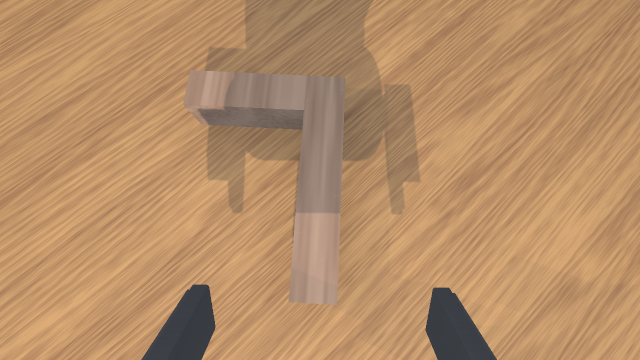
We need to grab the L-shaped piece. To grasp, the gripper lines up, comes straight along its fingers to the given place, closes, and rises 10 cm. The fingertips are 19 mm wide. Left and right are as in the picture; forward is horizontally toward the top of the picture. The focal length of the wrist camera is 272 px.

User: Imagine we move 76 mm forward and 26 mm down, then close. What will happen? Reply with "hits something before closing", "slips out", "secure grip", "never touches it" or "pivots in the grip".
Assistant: secure grip

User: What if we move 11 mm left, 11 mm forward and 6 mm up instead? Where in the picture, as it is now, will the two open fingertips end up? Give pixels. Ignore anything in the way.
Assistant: [183, 278] and [403, 280]

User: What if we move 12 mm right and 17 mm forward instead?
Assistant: [246, 262] and [453, 265]
